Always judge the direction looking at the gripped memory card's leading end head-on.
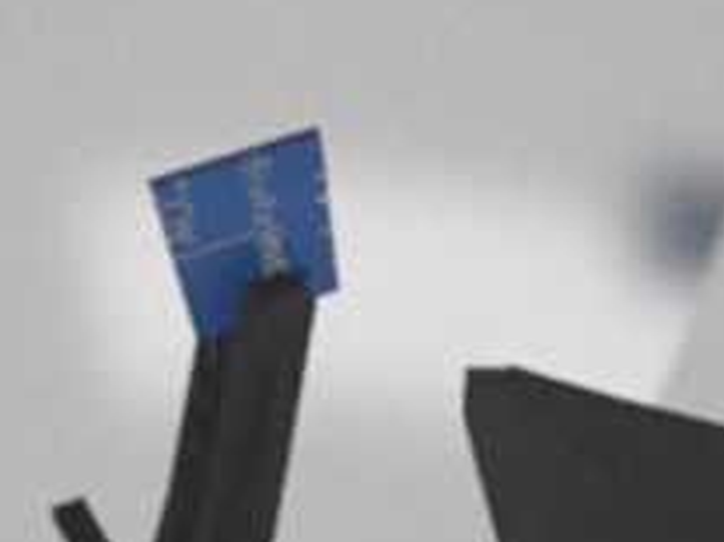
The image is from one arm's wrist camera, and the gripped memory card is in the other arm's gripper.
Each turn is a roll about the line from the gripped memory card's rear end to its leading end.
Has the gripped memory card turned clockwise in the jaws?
Yes
